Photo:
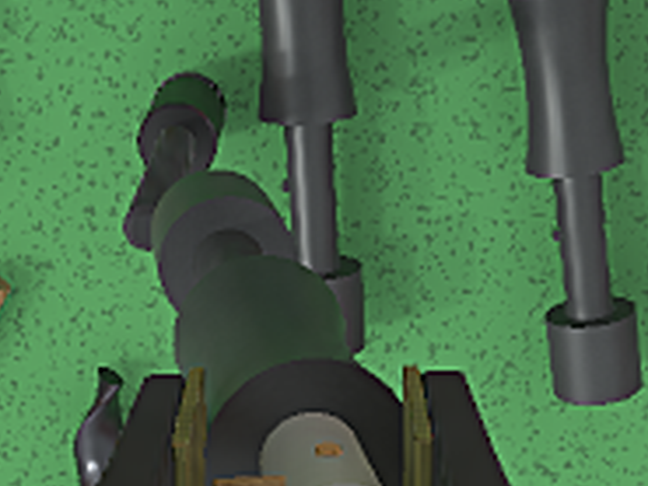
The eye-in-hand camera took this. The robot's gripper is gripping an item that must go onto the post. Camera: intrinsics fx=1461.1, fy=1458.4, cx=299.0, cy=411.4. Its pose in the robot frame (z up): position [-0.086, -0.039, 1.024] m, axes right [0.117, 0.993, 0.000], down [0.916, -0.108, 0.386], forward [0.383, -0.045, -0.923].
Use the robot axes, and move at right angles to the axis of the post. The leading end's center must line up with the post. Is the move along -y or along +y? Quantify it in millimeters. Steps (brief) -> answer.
Move right ≈ -9.2 mm, along [0.40, 0.92, 0.00]
Move to the far side ≈ 2.8 mm, along [0.92, -0.40, 0.00]
y: -9.2 × 0.92 + 2.8 × -0.4 = -9.6 mm
=> 9.6 mm -y

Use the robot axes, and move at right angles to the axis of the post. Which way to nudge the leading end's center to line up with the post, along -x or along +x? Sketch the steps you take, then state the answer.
Move right ≈ -9.2 mm, along [0.40, 0.92, 0.00]
Move to the far side ≈ 2.8 mm, along [0.92, -0.40, 0.00]
x: -9.2 × 0.4 + 2.8 × 0.92 = -1.1 mm
=> -x

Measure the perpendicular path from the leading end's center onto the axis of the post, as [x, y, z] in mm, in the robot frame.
[-1.1, -9.6, 0.0]

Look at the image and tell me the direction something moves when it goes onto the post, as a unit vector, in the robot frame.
[0.00, 0.00, -1.00]

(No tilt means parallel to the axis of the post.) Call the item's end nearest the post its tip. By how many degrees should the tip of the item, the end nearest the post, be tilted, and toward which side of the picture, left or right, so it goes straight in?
8° to the right

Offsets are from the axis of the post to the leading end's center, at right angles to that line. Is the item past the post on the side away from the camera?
No

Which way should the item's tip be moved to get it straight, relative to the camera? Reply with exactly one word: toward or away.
toward

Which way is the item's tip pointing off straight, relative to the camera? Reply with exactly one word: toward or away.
away
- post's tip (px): [146, 230]
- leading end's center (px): [214, 232]
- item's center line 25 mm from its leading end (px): [236, 283]
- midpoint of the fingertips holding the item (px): [305, 455]
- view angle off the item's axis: 15°
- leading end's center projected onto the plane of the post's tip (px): [215, 229]
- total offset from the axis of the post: 9.6 mm
